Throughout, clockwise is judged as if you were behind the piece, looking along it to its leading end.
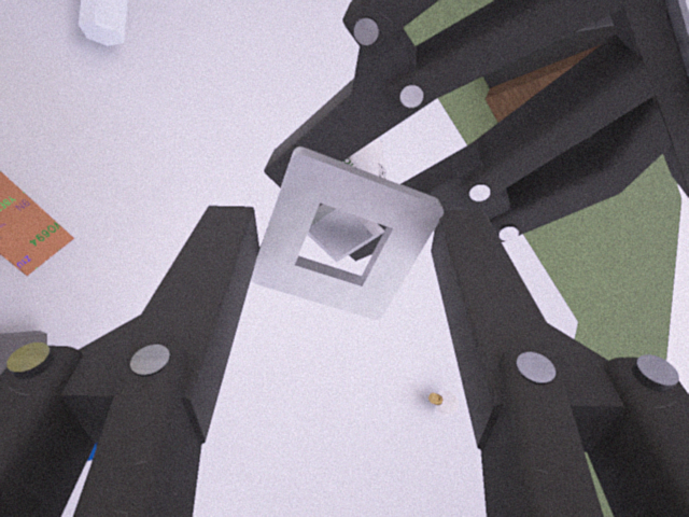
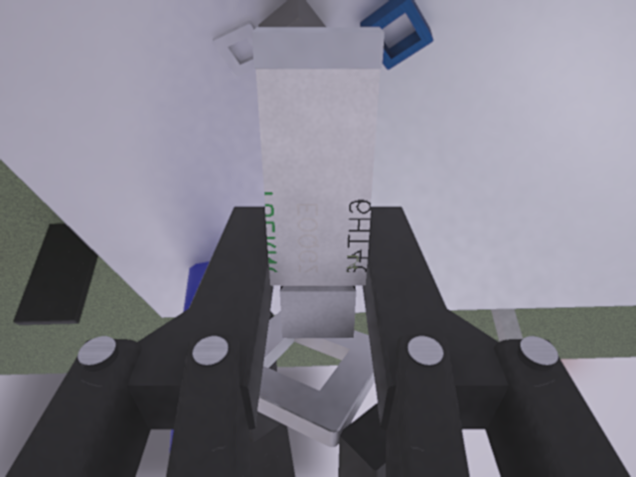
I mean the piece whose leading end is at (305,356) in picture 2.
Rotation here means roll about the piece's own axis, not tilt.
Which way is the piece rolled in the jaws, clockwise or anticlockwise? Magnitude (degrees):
clockwise, 21 deg
